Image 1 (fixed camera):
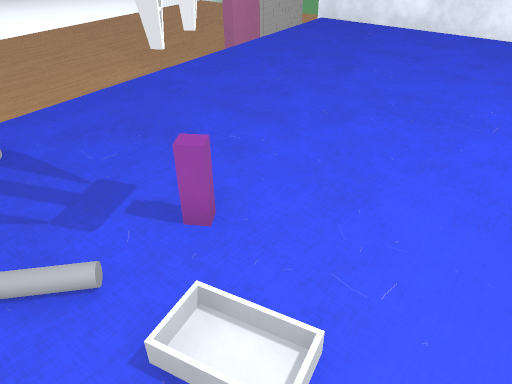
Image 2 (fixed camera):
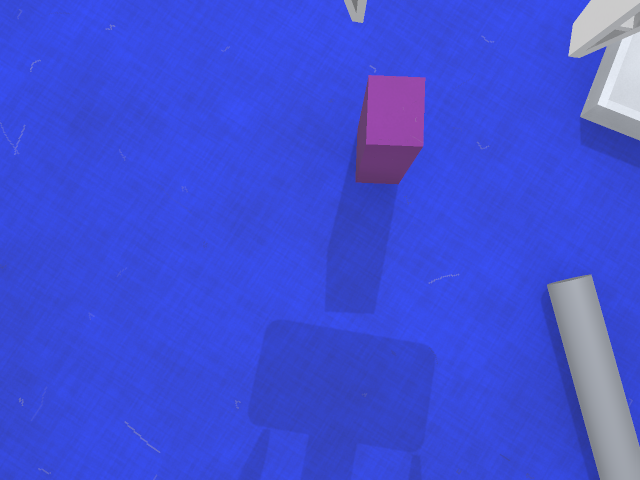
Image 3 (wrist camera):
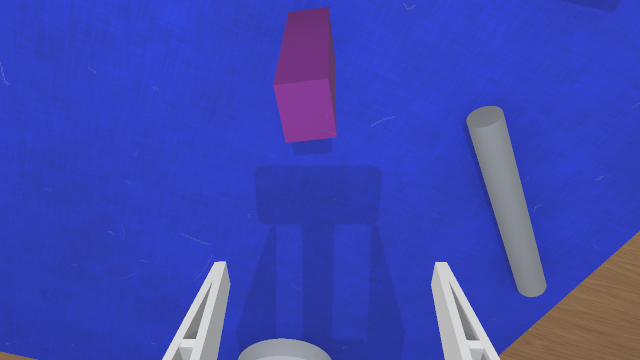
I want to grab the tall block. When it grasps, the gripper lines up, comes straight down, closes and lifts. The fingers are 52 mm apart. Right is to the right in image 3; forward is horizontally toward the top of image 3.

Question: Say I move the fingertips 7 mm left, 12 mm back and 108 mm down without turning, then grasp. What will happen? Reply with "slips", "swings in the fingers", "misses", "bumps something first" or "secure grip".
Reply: secure grip
